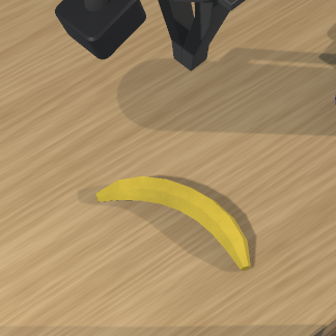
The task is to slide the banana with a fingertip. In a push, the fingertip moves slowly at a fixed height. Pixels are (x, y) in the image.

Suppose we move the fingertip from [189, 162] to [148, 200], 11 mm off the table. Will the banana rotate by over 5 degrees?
Yes
